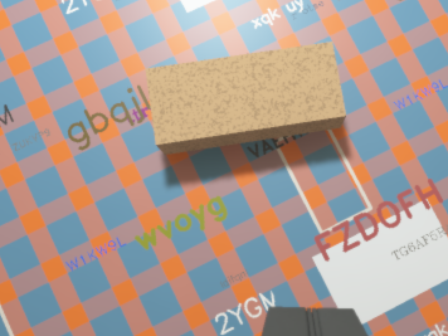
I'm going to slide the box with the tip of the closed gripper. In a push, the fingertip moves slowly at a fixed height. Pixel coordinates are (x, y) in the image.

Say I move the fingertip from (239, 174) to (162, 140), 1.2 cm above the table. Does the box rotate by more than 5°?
Yes.
